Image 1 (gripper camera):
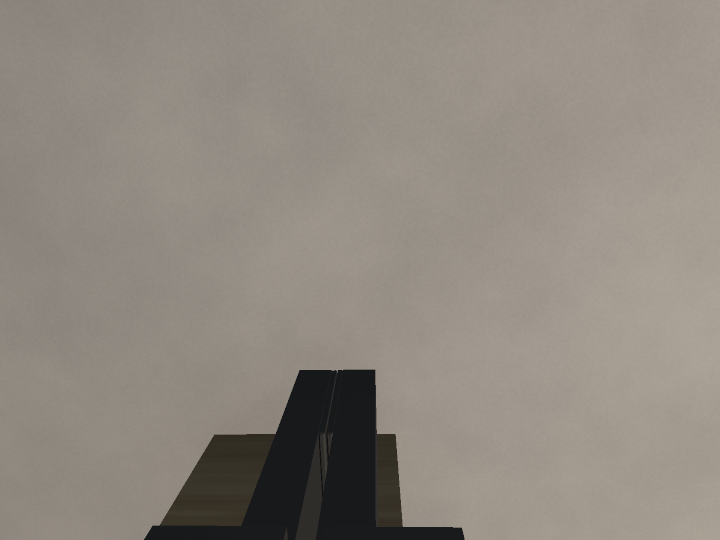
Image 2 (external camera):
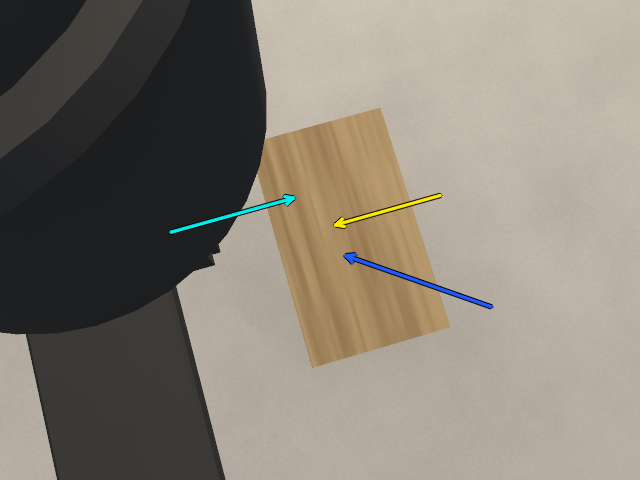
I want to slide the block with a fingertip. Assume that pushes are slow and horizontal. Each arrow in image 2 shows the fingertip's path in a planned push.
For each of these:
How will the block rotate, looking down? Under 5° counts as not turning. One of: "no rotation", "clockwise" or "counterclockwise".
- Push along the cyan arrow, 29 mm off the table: clockwise
